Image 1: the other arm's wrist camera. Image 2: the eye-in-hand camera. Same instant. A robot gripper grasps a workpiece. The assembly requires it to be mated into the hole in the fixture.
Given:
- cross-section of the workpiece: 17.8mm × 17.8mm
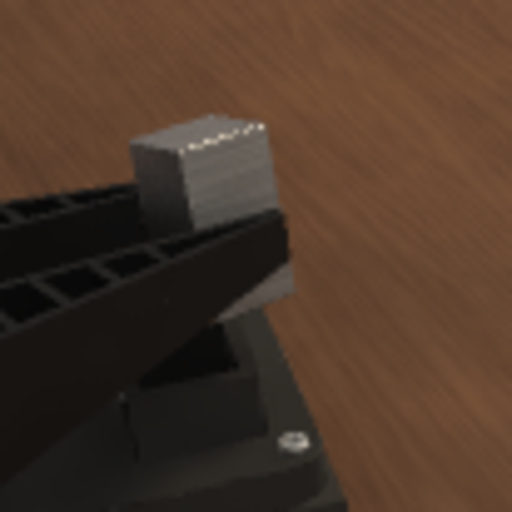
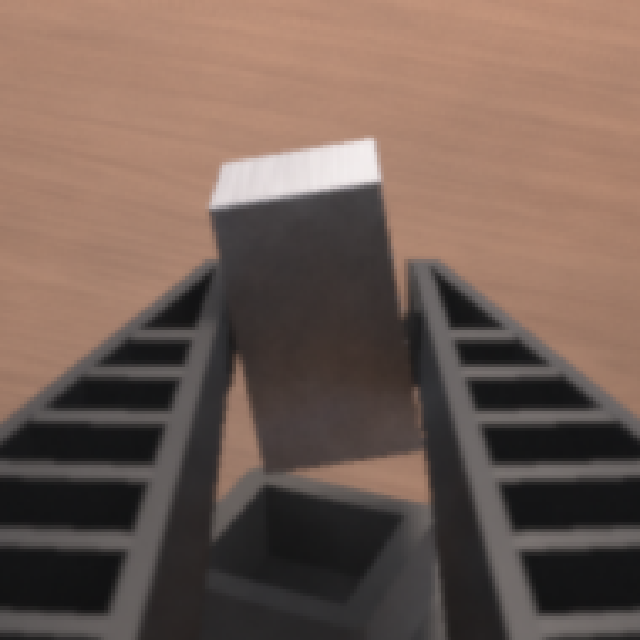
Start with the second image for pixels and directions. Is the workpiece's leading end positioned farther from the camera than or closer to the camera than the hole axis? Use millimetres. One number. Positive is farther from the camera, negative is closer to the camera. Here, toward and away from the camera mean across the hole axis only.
+9
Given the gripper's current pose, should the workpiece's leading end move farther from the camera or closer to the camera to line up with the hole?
Closer
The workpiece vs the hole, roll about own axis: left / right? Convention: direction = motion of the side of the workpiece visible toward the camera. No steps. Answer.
Right
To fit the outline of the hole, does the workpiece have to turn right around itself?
No
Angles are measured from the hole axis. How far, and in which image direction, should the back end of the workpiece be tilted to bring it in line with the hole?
9° to the right
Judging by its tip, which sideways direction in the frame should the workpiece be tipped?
Left
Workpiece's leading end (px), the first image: (228, 300)
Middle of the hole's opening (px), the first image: (182, 355)
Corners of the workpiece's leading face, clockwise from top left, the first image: (162, 307), (242, 276), (295, 293), (213, 325)
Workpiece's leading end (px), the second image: (343, 428)
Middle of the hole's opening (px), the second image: (302, 540)
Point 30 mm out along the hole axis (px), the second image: (296, 303)
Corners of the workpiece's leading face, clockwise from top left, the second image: (271, 406), (413, 384), (423, 452), (264, 475)
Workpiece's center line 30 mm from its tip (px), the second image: (298, 183)
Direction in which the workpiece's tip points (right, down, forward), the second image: [0.17, 0.95, 0.26]
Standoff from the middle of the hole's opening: 10 mm
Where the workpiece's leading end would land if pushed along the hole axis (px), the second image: (343, 496)
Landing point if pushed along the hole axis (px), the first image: (236, 345)
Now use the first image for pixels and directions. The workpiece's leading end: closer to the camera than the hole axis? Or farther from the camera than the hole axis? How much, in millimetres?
0 mm
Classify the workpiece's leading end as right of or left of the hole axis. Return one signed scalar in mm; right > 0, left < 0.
+10
